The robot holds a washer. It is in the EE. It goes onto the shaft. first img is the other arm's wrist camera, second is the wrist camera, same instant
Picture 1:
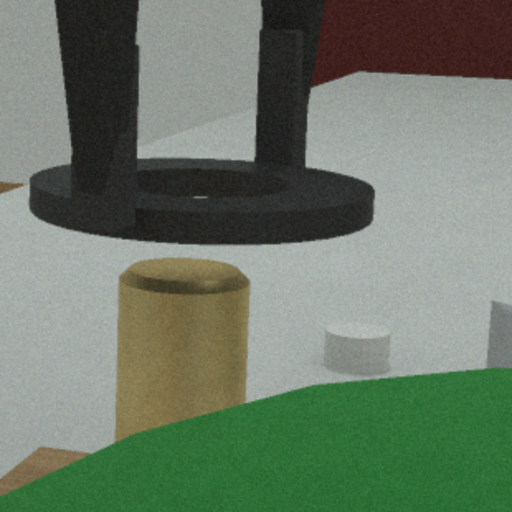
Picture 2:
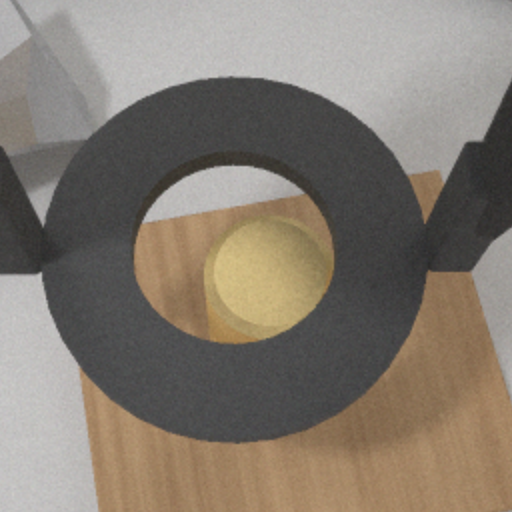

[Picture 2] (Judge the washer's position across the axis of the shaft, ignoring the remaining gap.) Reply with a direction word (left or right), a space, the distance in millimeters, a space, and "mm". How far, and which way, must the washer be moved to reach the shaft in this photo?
right 6.8 mm
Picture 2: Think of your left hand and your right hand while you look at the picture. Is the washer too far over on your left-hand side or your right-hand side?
It's too far over on the left-hand side.
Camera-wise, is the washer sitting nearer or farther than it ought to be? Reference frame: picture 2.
nearer
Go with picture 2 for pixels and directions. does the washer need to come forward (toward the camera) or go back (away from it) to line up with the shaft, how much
back, 0.9 mm
